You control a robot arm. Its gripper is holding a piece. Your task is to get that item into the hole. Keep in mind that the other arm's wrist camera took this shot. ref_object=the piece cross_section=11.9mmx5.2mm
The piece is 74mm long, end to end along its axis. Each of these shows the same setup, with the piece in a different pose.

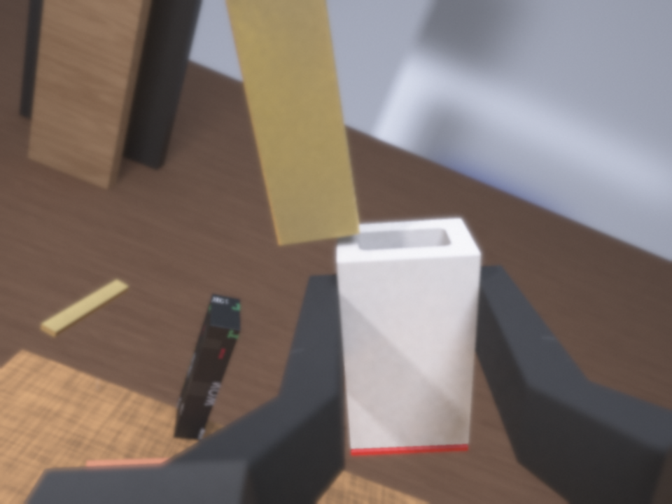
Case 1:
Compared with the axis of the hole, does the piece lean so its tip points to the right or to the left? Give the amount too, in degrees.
5.1° right

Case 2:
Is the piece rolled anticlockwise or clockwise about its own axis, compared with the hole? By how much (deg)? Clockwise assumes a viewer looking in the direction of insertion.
0.5° anticlockwise

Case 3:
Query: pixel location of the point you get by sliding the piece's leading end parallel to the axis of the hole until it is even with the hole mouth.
(320, 243)

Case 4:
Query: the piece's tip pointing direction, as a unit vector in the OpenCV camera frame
[0.15, 0.90, 0.40]

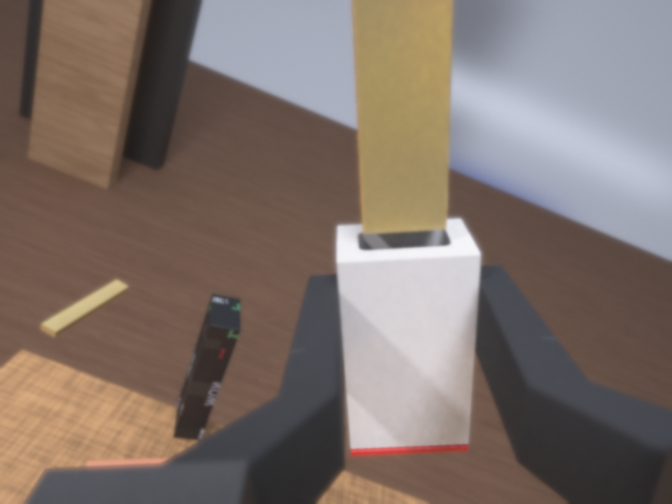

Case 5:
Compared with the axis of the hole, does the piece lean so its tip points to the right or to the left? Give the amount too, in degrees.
0.0°

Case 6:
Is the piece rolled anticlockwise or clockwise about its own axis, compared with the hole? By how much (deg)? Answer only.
0.0°

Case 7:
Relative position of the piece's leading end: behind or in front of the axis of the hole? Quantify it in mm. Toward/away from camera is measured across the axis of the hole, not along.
0.0 mm

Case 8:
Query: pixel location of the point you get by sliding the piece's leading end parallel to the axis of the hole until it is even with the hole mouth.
(403, 238)

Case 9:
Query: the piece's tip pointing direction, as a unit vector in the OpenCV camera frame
[0.07, 0.90, 0.44]

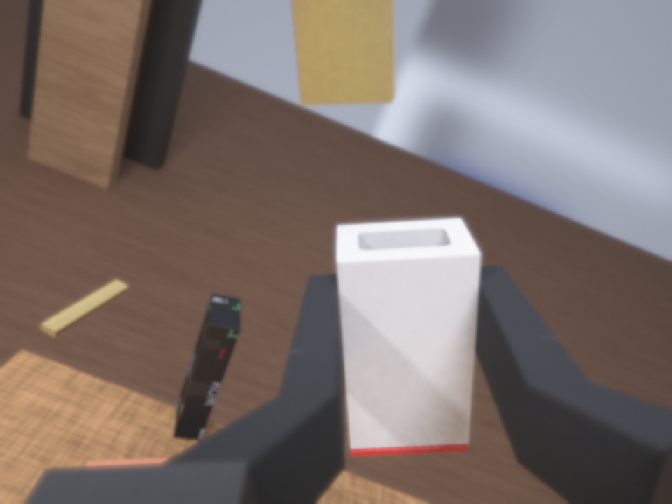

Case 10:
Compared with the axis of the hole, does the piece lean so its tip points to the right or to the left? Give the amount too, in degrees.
0.1° left

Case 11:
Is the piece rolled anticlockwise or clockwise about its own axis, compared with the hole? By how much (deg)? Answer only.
11.9° clockwise

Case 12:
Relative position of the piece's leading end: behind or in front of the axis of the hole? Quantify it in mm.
0.1 mm behind

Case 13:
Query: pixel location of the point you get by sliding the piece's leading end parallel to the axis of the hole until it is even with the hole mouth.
(356, 240)

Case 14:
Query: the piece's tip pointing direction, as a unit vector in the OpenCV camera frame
[0.07, 0.88, 0.46]

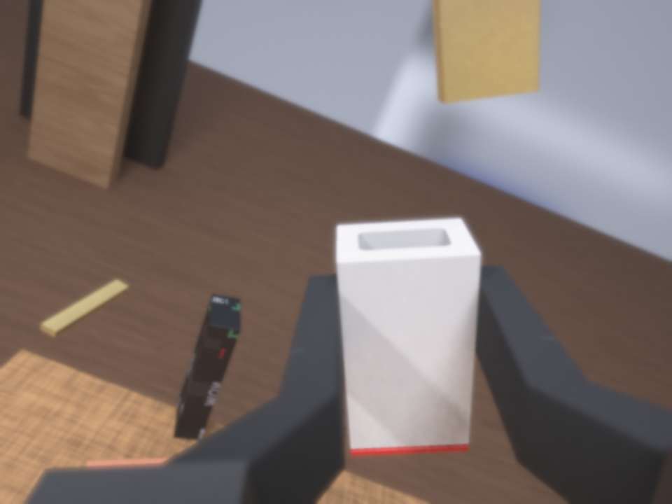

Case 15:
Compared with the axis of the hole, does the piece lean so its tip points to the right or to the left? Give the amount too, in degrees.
4.3° right

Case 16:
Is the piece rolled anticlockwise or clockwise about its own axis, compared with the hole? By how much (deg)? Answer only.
0.3° clockwise

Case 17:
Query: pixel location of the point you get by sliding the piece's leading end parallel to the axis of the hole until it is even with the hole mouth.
(478, 236)

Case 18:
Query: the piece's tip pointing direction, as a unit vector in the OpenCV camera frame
[0.13, 0.92, 0.37]

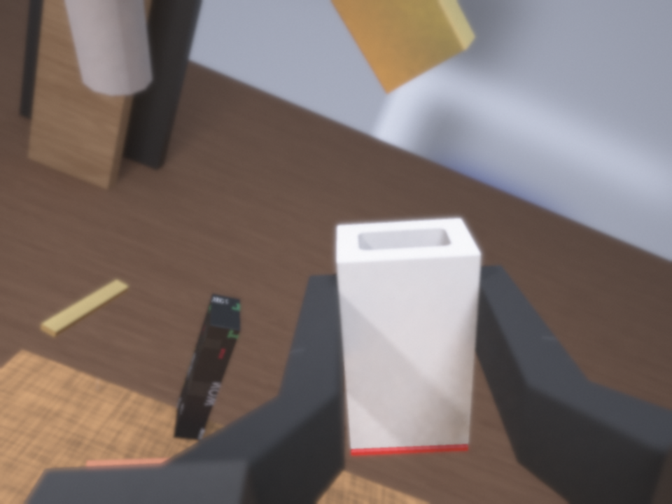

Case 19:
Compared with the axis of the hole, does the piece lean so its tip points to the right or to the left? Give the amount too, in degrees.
29.9° right

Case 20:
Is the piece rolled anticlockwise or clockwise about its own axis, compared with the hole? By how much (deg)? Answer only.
27.4° clockwise

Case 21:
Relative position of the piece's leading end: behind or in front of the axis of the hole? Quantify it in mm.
0.5 mm behind

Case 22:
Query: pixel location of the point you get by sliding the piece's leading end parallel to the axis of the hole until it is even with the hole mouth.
(427, 237)

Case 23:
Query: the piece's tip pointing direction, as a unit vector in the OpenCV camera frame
[0.55, 0.77, 0.32]

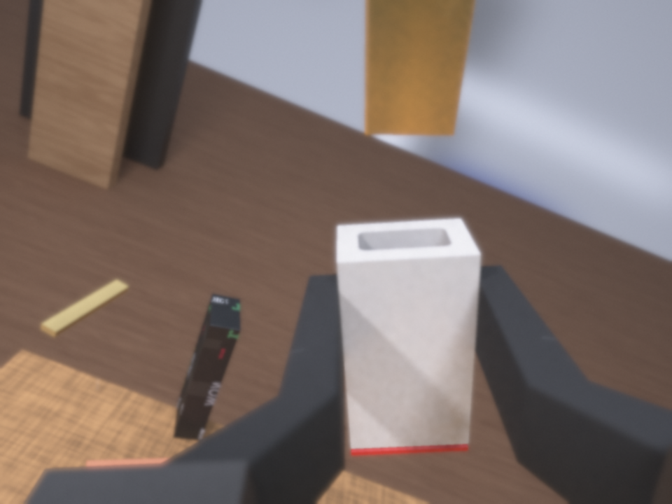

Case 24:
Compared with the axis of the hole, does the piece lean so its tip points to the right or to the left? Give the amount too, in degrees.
4.0° left

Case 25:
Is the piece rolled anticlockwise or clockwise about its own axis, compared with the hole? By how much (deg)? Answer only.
4.7° clockwise

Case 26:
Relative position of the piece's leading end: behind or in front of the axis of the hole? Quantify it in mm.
1.4 mm behind

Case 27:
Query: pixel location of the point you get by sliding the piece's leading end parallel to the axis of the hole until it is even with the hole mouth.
(409, 234)

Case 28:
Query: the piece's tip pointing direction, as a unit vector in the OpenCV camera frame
[0.04, 0.67, 0.74]

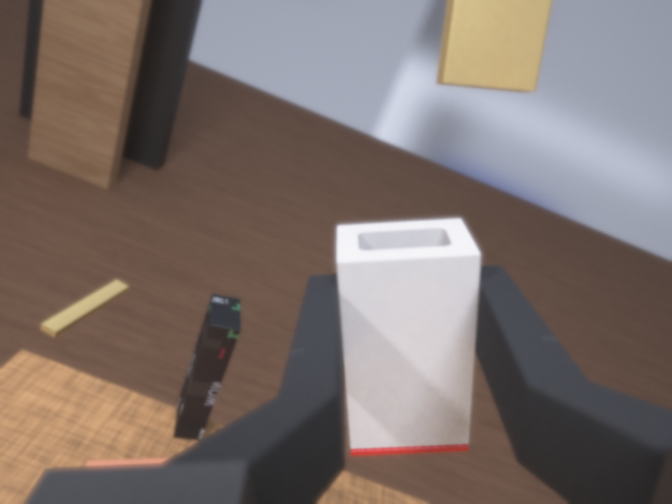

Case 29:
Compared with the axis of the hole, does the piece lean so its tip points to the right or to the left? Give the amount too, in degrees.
6.9° left

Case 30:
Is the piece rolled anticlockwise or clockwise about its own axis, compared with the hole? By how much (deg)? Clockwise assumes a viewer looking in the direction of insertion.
0.1° anticlockwise

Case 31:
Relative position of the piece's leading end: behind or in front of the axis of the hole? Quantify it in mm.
2.3 mm behind

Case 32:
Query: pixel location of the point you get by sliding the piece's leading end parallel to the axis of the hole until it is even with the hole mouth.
(475, 233)

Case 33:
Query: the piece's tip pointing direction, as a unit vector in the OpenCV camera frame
[-0.09, 0.96, 0.27]

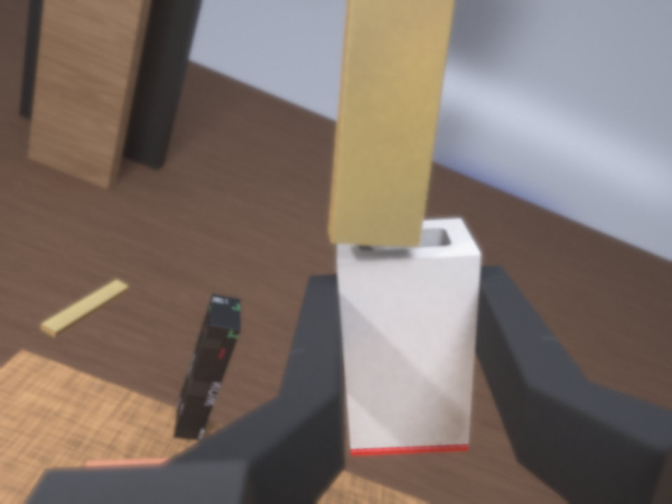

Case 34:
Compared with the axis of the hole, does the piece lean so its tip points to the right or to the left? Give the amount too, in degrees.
7.8° left

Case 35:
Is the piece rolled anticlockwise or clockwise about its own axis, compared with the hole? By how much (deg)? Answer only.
5.3° anticlockwise

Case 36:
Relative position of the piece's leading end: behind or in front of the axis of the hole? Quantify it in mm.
6.1 mm in front

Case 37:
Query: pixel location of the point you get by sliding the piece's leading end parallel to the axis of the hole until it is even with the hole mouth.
(373, 258)

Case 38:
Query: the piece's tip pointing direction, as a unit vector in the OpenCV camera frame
[-0.08, 0.93, 0.35]
